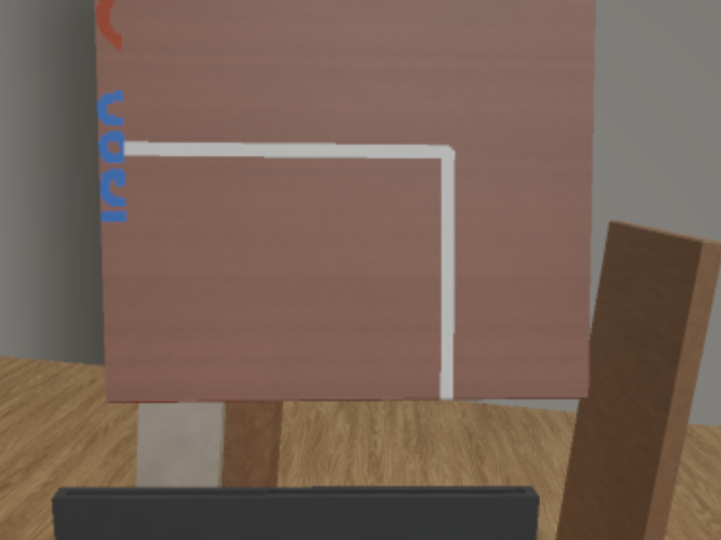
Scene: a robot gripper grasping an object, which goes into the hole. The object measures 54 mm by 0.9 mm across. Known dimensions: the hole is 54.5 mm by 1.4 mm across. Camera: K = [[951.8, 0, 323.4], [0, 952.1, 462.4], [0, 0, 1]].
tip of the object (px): (351, 400)
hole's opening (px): (297, 492)
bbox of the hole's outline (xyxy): [73, 489, 517, 494]
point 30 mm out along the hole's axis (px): (296, 233)
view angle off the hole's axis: 71 degrees
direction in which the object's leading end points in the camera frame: [0.01, 1.00, 0.09]
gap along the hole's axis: 12.0 mm
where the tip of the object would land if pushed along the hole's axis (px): (349, 502)
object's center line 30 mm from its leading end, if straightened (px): (355, 115)
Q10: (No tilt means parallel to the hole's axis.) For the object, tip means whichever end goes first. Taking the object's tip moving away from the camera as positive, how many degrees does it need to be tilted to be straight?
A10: 12°
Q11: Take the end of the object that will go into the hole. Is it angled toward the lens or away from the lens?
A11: Toward the lens
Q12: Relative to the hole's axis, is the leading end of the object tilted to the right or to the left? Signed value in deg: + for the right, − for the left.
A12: 1
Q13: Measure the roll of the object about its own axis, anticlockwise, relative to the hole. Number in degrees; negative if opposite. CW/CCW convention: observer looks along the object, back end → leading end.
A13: 3
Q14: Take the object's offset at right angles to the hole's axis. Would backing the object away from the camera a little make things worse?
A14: No
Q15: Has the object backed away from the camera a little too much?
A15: No
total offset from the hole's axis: 7.0 mm
